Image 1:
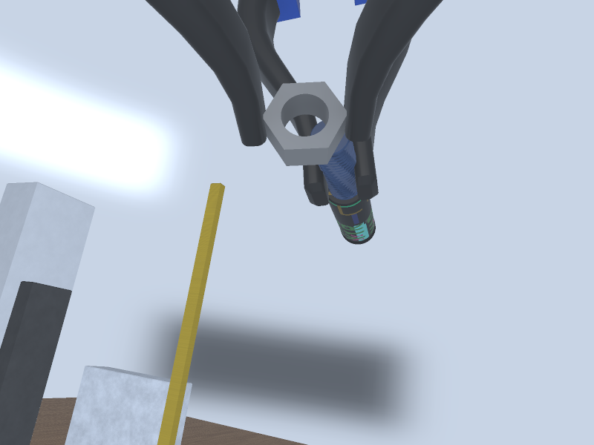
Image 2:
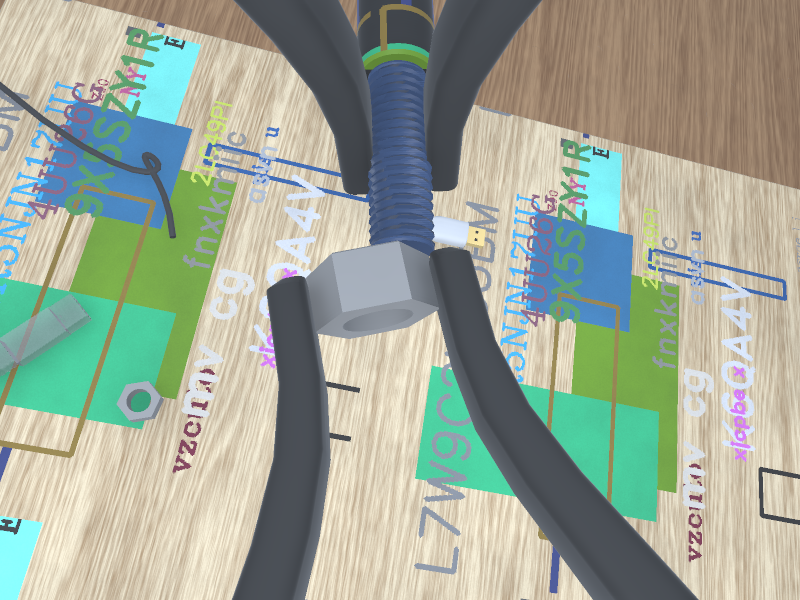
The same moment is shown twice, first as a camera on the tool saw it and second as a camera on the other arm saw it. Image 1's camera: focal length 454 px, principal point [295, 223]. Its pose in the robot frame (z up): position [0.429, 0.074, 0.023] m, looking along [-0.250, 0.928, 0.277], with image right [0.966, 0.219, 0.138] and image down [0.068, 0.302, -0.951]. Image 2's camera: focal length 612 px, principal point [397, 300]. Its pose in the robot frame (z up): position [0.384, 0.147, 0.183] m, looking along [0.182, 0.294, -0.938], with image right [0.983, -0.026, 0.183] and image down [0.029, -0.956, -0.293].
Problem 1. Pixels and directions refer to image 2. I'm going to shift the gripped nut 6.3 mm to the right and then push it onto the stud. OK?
No. Swing the gripped nut's rear end 10° to the left, pivoting on its leading end. Then make that move, and push it straight on.
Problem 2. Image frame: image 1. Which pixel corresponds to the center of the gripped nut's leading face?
[305, 134]
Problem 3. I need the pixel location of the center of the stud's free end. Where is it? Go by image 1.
[329, 136]
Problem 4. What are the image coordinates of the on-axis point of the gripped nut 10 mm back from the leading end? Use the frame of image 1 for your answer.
[304, 115]
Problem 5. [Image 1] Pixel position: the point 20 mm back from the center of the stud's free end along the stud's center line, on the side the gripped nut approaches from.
[317, 96]
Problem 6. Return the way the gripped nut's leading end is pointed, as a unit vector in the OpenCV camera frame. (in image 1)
[0.04, 0.30, 0.95]
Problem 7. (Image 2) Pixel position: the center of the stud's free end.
[402, 251]
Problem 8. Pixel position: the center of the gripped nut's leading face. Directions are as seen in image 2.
[366, 265]
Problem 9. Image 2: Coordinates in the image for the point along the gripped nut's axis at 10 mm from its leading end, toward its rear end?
[377, 319]
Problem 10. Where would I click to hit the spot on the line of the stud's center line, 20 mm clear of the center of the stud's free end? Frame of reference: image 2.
[405, 362]
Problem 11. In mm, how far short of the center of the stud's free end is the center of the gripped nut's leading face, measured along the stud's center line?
2.6 mm
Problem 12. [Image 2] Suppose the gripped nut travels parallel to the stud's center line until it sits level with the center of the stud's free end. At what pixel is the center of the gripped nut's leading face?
[366, 252]
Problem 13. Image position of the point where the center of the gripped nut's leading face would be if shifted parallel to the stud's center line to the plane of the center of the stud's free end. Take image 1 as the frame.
[307, 138]
